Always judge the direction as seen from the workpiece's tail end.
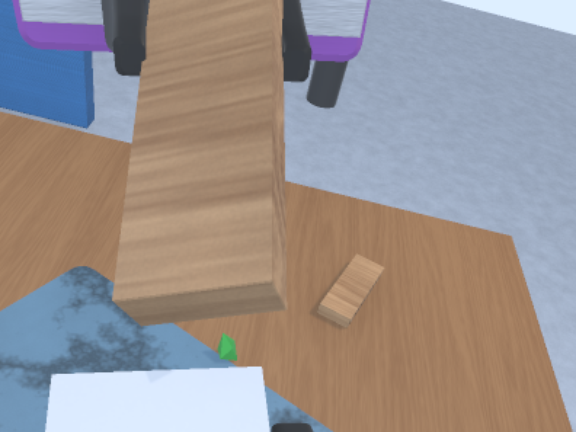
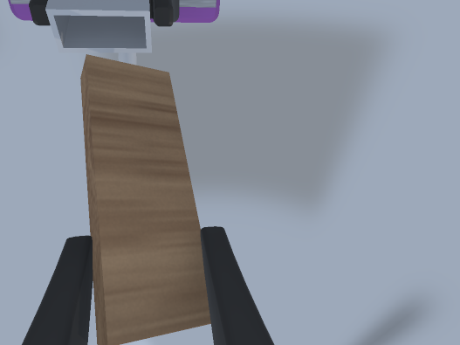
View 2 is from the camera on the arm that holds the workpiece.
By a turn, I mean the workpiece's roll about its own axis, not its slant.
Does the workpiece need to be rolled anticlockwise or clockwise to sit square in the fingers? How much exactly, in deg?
Anticlockwise, 22°

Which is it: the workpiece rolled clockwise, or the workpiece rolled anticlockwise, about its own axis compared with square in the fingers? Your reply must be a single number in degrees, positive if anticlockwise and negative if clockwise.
-22
